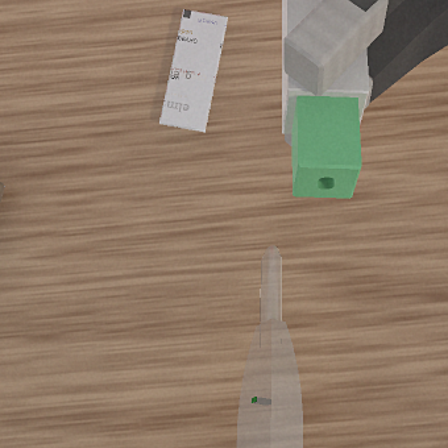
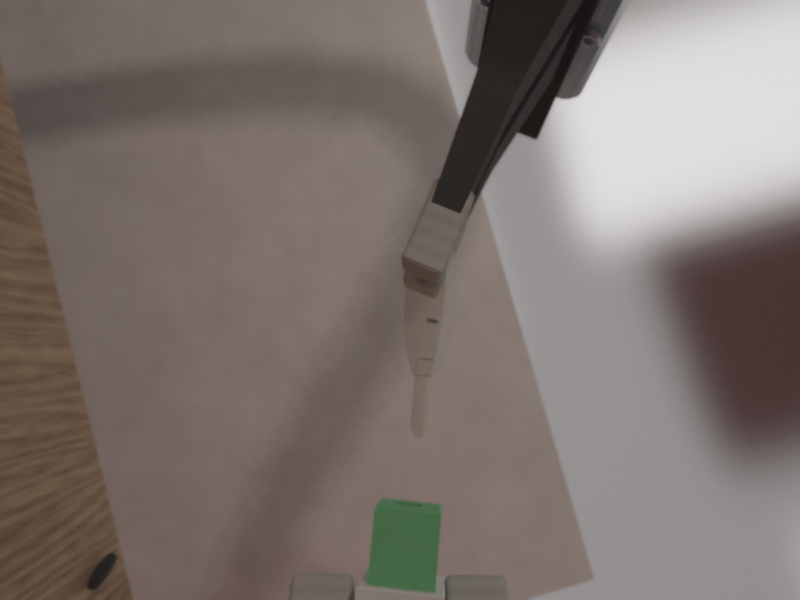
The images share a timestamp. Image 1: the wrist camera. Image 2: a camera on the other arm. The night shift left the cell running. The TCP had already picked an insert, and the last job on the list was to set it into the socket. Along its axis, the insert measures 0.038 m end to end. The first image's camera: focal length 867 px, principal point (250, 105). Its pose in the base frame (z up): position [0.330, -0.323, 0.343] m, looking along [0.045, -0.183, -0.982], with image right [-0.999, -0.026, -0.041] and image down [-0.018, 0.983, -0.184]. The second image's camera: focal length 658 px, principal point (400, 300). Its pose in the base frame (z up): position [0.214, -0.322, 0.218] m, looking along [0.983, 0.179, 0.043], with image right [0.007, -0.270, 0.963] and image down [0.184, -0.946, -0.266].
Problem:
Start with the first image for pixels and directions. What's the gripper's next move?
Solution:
Twist the insert 29° counterclockwise, as seen from its tail end. Move the insert 7.9 mm right and 1.0 mm away from the camera. Then push it straight in.
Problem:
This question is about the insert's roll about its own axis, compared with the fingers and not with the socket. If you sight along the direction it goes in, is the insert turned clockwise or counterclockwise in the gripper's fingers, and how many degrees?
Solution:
Clockwise, 31 degrees
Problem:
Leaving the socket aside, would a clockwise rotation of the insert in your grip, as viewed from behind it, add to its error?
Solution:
Yes
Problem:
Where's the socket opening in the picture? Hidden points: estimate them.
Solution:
(326, 183)
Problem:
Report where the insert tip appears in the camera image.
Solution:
(271, 247)
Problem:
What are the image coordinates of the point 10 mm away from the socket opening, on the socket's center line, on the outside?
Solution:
(328, 247)
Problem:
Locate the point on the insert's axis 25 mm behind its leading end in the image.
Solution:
(269, 435)
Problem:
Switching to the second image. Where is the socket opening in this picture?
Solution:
(409, 504)
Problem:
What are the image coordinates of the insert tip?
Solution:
(419, 437)
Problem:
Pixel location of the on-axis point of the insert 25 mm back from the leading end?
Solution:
(430, 298)
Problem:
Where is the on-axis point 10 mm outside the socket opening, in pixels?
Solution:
(415, 441)
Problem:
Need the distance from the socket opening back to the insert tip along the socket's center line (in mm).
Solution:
10.5 mm
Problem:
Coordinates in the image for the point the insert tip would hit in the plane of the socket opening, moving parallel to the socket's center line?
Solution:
(413, 498)
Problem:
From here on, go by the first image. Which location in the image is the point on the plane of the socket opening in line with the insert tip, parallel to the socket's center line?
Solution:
(271, 180)
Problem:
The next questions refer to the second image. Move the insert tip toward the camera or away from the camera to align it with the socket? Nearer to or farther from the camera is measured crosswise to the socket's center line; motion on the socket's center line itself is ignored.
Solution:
Toward
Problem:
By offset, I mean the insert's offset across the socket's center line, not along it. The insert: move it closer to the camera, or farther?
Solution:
Closer
